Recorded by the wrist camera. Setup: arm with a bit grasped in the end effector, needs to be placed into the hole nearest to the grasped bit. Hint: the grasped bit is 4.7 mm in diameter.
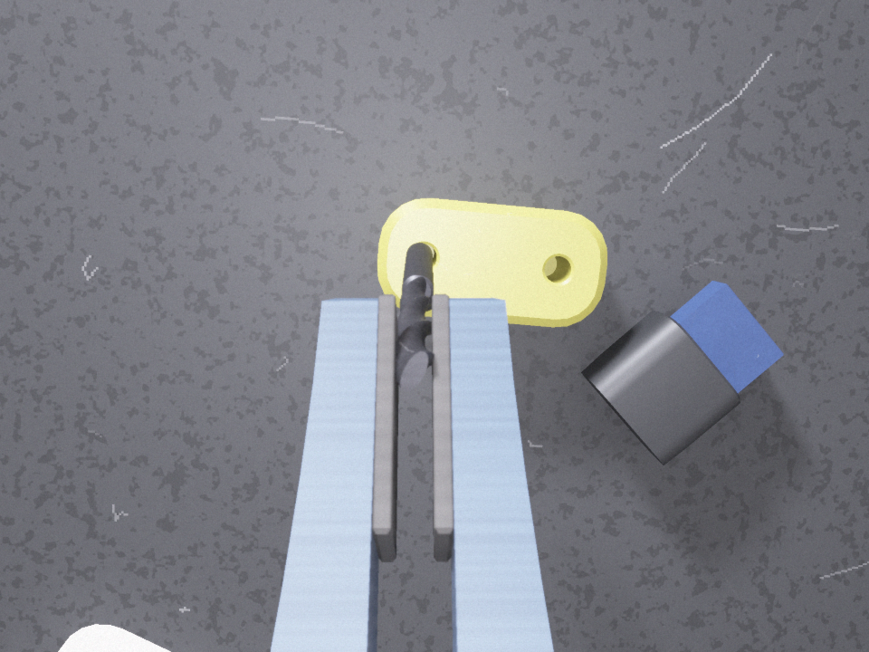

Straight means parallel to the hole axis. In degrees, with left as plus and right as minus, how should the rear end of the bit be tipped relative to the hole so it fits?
-2°
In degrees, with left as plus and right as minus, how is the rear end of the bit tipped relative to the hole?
+2°
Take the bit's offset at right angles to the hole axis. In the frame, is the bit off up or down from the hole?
up
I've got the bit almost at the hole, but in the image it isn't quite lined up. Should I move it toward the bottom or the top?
bottom
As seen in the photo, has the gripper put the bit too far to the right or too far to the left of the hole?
It has put it too far to the left.
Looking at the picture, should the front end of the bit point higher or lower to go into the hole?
lower
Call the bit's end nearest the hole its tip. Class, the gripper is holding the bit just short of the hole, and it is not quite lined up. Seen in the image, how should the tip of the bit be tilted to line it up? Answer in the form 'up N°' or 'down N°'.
down 7°
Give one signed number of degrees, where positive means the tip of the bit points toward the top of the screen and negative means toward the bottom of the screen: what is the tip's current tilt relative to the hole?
7
